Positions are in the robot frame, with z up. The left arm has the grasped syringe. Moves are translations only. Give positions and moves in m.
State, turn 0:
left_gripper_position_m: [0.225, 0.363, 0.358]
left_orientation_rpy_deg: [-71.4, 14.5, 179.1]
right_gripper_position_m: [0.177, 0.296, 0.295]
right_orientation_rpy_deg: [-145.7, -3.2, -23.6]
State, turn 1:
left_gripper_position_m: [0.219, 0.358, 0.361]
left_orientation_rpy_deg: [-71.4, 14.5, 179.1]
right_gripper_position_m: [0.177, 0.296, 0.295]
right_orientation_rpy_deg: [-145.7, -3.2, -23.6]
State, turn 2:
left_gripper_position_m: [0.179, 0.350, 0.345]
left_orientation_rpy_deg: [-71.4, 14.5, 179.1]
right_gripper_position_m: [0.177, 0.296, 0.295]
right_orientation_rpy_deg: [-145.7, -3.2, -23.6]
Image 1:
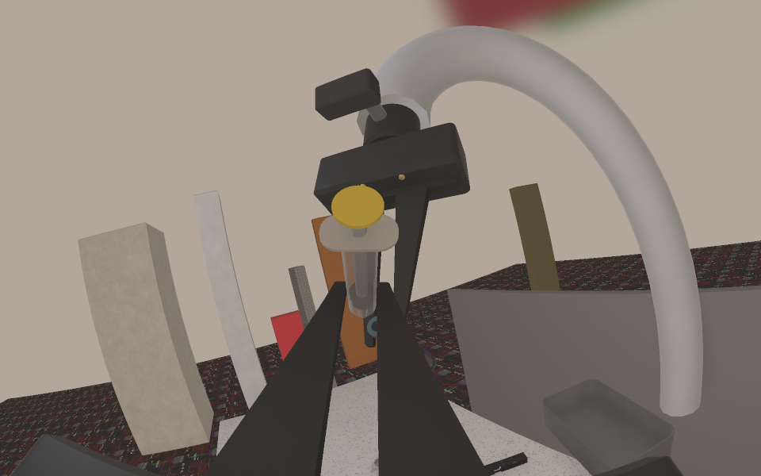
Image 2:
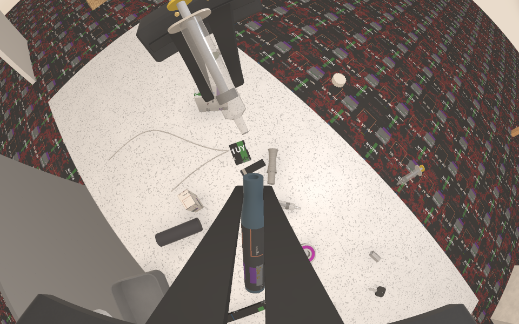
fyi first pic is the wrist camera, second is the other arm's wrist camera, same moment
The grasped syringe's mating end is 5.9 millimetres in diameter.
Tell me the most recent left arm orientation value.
[-71.4, 14.5, 179.1]
